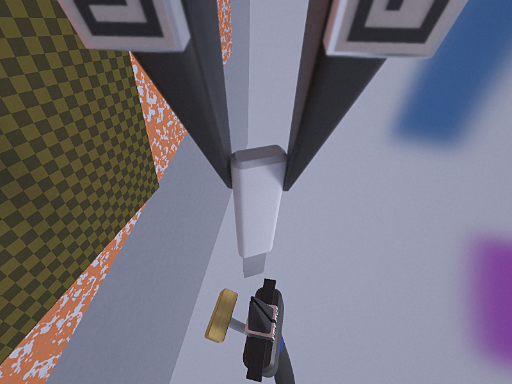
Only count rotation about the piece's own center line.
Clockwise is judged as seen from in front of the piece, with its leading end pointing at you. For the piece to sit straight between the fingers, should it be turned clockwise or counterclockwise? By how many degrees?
20 degrees counterclockwise

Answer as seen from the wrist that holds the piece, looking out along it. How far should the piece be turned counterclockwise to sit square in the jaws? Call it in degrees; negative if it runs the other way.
-20

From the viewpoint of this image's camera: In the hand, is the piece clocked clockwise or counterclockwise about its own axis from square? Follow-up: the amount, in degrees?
20 degrees counterclockwise
